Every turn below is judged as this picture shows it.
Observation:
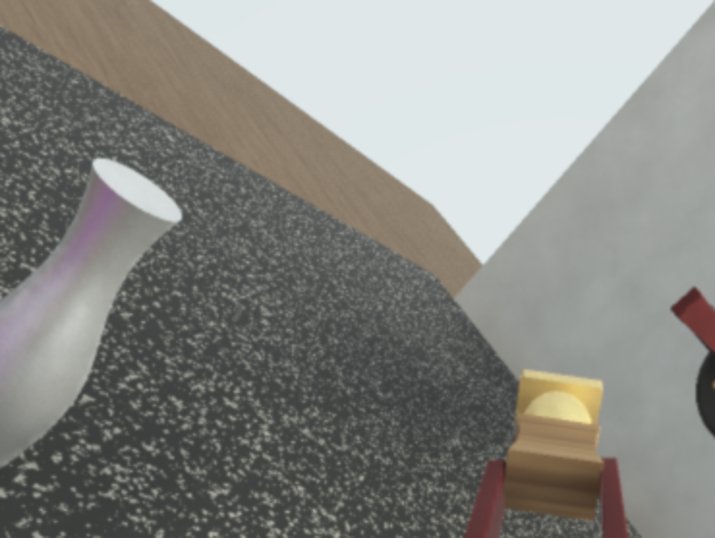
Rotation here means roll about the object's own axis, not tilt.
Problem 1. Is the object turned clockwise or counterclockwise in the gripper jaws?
Clockwise
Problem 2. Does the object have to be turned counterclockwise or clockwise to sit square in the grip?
Counterclockwise
